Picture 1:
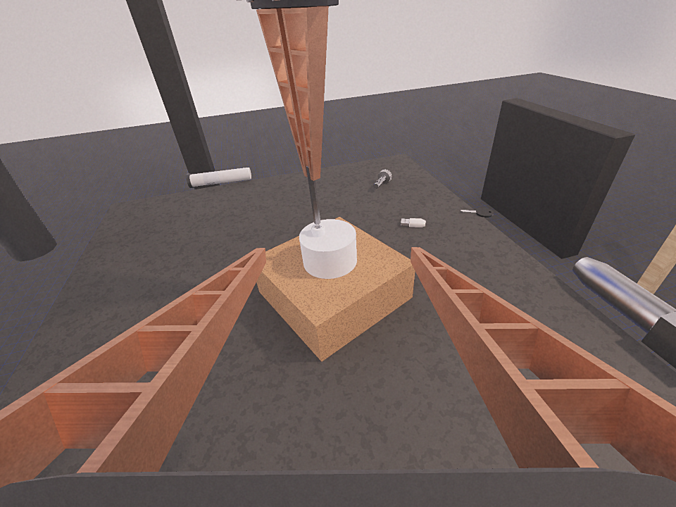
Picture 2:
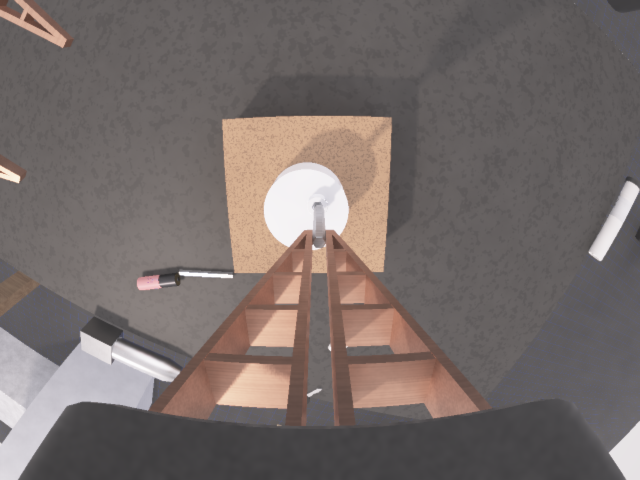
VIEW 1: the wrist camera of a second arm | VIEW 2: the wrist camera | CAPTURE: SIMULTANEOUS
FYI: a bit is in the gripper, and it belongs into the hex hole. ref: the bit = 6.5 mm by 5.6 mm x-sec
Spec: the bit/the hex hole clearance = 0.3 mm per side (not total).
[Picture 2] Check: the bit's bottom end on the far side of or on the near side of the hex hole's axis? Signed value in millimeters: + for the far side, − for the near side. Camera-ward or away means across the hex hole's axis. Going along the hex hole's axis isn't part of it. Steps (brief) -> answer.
Picture 2: tip at [319, 209], hex hole at [317, 206]
Picture 1: tip at [317, 223], hex hole at [317, 226]
Let g be the gap along the axis, d the offset away from picture 2's camera, and s the offset to the right in picture 2
s ≈ 0.9 mm
In picture 2 it looks 1.5 mm out along the axis: 0.27 g + 0.96 d - 0.01 s = 1.5
In picture 1 it looks 3.5 mm out along the axis: 0.84 g + 0.29 d + 0.45 s = 3.5
Solving: g = 3.5 mm, d = 0.6 mm
Answer: 0.6
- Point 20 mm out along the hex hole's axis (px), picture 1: [315, 209]
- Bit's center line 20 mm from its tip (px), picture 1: [315, 205]
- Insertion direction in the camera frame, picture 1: [0.06, 0.79, 0.61]
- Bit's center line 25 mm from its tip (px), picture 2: [319, 220]
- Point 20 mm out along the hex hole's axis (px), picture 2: [317, 215]
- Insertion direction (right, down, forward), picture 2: [-0.02, -0.35, 0.94]
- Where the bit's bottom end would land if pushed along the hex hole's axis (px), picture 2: [318, 207]
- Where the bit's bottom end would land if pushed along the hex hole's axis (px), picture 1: [317, 226]
